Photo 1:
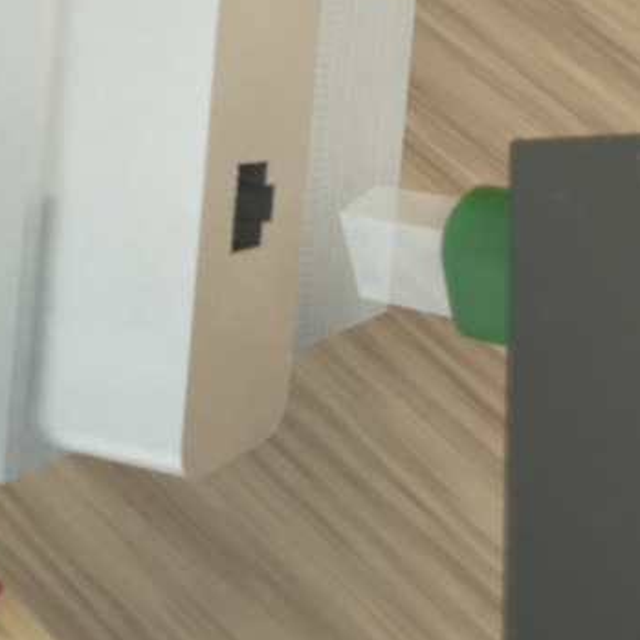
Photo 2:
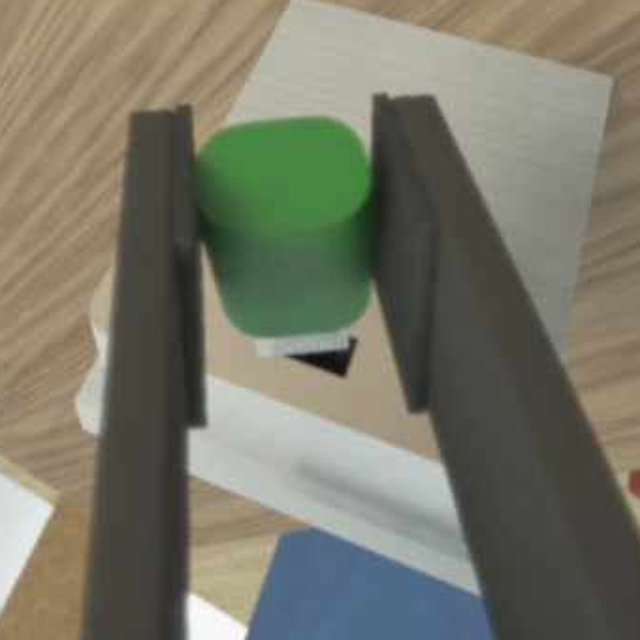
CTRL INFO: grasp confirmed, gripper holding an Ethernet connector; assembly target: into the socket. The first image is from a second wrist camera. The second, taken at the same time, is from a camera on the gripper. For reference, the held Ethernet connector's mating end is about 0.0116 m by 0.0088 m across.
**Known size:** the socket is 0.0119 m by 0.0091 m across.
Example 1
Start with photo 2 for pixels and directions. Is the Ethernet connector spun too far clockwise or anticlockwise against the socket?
anticlockwise

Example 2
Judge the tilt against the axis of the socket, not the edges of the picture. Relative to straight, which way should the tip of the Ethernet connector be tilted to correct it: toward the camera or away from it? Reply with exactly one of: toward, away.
toward

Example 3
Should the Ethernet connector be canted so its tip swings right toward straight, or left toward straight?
Left

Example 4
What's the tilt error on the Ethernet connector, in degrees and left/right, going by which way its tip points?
3.1° right

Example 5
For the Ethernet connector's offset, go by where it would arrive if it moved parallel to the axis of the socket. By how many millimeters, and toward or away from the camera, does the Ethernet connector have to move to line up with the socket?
9.3 mm away from the camera.

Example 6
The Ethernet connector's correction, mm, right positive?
2.2 mm
